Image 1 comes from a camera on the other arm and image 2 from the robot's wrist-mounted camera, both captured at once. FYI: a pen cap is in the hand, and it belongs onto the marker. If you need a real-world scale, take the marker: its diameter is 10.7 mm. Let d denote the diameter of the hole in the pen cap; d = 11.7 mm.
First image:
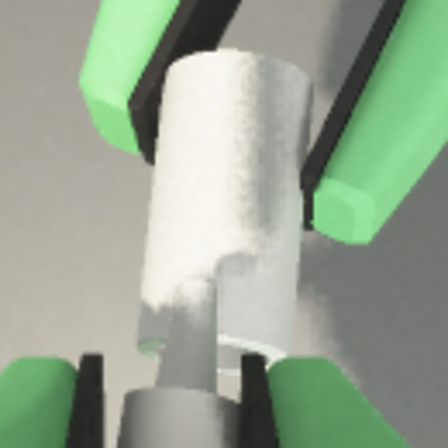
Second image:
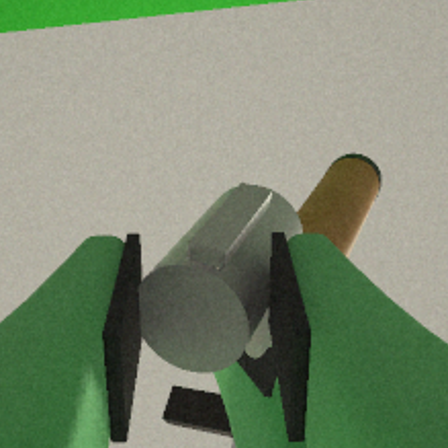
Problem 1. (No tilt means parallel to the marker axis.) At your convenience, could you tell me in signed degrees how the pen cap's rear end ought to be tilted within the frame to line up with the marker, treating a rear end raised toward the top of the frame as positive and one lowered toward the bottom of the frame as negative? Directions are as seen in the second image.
+4°
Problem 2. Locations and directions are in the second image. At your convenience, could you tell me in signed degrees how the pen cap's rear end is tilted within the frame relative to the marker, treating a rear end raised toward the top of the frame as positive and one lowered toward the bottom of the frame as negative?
-4°
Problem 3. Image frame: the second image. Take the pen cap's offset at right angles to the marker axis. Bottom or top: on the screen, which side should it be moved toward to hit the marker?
bottom
